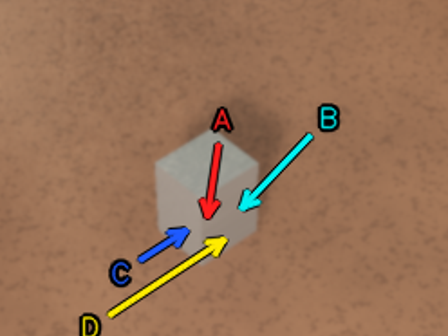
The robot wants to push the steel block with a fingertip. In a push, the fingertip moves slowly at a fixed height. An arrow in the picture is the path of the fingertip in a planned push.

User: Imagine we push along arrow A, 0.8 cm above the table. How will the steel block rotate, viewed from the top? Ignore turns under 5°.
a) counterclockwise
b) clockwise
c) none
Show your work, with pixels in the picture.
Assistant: The push goes from (218, 145) to (207, 215).
In the picture, it goes mostly down.
The center of mass is at (207, 197). Projected to the push's height, it's at (207, 216).
The push's line passes through the center of mass.
Pushing down, through the center of mass, slides it with almost no turn.
Answer: c
